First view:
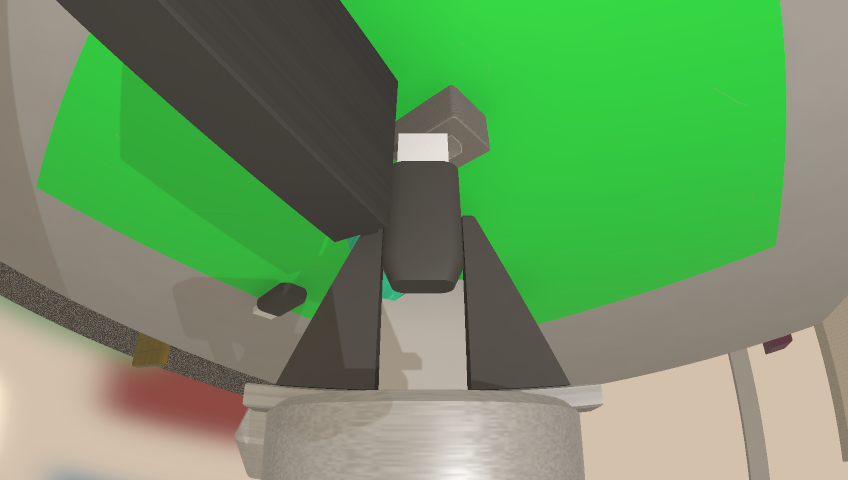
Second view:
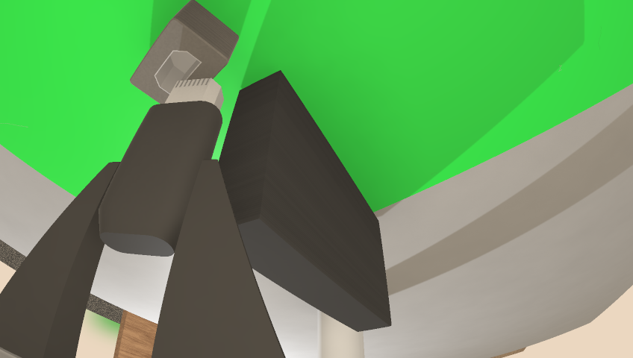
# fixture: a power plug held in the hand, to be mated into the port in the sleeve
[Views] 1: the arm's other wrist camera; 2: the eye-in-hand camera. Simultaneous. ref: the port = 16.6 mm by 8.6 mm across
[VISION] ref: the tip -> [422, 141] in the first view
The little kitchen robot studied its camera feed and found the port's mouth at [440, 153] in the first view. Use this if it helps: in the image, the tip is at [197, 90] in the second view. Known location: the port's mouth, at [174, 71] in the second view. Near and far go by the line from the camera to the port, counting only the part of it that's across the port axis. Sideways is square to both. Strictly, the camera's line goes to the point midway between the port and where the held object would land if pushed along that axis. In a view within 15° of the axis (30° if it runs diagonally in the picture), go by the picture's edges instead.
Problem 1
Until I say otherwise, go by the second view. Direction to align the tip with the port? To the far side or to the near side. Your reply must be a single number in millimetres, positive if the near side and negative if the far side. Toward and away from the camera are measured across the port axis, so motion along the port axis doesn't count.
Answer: 1.3
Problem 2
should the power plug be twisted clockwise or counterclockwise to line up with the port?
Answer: counterclockwise
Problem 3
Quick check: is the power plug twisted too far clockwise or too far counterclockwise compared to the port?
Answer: clockwise
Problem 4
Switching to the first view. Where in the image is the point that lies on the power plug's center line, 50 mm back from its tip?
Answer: [422, 272]
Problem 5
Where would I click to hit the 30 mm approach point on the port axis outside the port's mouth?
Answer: [443, 223]
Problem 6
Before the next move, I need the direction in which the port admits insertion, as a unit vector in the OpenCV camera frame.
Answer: [0.00, -0.85, 0.53]
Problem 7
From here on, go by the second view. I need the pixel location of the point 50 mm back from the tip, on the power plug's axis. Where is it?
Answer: [141, 227]
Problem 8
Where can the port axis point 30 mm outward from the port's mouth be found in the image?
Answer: [136, 136]
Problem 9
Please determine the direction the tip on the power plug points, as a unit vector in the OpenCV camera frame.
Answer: [-0.01, -0.75, 0.66]
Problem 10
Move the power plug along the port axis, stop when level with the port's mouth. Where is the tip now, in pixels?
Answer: [198, 88]
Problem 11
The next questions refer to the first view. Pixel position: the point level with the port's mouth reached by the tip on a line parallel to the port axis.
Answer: [422, 139]
